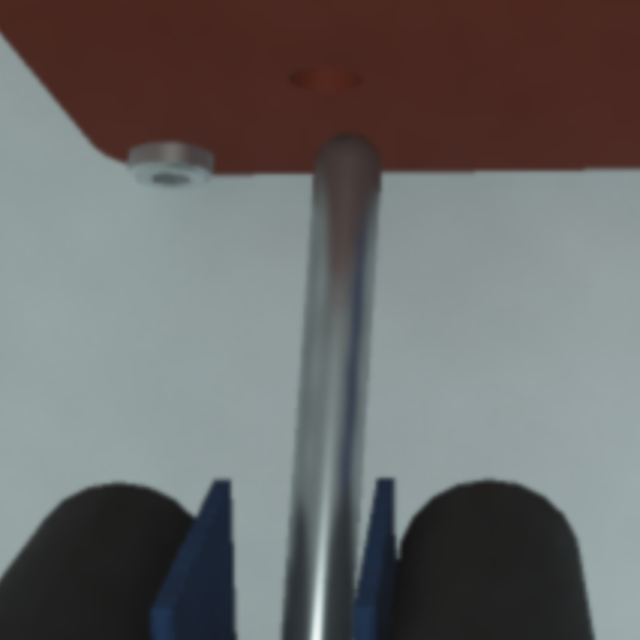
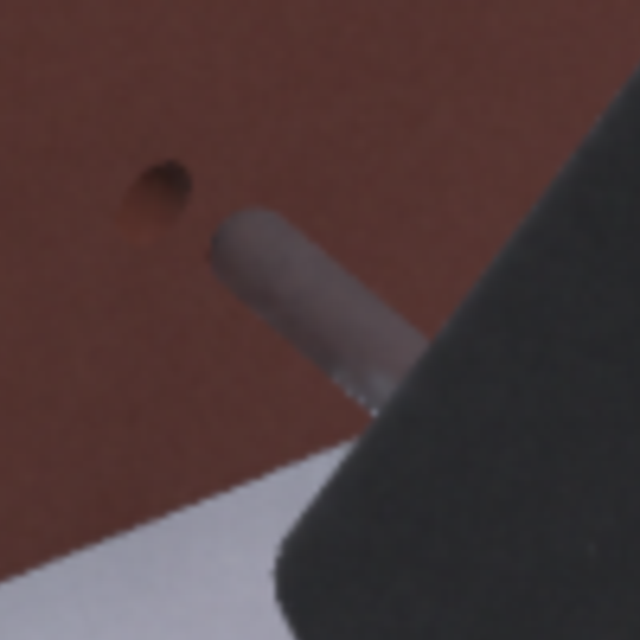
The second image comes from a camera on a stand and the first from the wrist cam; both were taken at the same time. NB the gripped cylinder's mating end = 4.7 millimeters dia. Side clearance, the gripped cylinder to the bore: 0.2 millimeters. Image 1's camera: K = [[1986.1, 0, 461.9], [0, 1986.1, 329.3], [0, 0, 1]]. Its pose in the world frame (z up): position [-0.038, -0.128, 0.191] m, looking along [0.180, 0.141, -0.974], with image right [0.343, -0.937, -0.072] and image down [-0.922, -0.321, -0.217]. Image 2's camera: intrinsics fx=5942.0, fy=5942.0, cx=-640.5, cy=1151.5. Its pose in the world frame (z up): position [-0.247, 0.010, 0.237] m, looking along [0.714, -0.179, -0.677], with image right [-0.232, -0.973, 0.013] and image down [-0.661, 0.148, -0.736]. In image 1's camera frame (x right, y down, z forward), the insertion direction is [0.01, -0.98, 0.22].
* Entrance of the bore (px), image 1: (325, 80)
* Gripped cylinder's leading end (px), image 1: (350, 135)
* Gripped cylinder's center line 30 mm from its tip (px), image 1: (320, 576)
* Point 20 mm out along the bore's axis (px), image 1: (318, 365)
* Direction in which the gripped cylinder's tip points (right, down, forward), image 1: [0.05, -0.98, 0.20]
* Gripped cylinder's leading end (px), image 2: (228, 230)
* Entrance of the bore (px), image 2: (153, 203)
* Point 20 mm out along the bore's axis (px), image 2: (402, 391)
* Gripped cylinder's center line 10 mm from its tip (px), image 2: (344, 329)
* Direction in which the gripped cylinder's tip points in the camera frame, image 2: [-0.51, -0.60, 0.62]
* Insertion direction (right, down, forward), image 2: [-0.55, -0.57, 0.61]
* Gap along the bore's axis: 4.0 mm
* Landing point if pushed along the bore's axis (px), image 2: (180, 195)
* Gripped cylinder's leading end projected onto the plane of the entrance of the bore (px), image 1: (351, 80)
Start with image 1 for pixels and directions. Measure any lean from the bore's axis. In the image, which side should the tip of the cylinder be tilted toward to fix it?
Left
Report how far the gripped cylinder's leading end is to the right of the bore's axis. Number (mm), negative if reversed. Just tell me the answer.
1.8
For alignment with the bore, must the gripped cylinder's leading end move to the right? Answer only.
No
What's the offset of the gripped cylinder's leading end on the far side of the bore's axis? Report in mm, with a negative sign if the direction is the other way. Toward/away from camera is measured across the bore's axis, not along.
-0.2
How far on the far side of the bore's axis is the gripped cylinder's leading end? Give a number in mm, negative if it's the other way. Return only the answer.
-0.2
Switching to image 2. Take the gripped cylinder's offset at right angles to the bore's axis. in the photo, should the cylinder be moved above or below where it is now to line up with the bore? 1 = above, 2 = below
2
